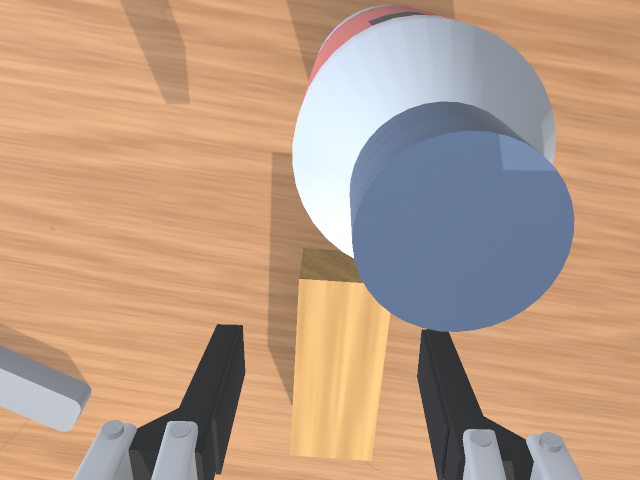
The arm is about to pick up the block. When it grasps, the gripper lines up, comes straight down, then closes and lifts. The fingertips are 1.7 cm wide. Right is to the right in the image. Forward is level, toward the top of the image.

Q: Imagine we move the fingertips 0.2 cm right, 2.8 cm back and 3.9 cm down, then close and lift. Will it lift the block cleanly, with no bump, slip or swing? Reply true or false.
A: true

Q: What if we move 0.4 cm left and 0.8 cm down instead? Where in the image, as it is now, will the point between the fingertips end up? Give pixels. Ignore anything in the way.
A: [320, 334]

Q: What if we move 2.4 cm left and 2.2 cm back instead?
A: [255, 407]

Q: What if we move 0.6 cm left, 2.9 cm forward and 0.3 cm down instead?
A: [310, 259]

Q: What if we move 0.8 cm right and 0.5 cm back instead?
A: [358, 366]
